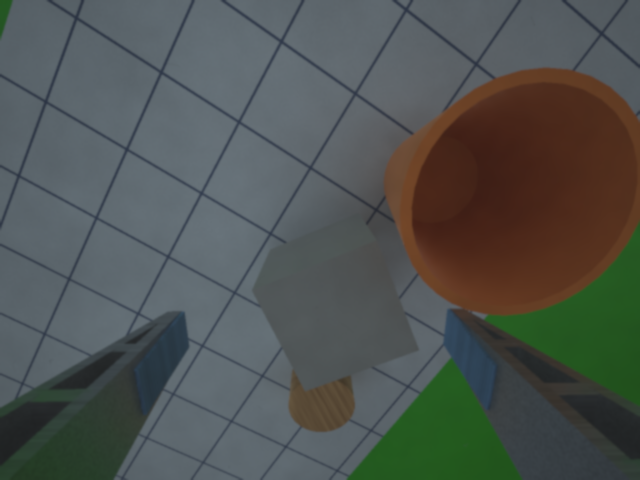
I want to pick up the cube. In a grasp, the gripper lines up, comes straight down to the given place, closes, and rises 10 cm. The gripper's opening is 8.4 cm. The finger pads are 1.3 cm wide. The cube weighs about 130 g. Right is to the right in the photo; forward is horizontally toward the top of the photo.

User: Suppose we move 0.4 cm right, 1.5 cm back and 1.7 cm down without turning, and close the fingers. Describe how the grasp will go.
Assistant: The fingers miss it, and close on air.

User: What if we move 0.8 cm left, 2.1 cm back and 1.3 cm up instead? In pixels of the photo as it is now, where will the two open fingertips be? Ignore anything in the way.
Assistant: (151, 415) and (427, 411)

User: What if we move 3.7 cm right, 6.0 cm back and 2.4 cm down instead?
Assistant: (306, 415) and (490, 412)

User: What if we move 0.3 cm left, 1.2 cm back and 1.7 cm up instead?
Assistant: (159, 401) and (454, 397)
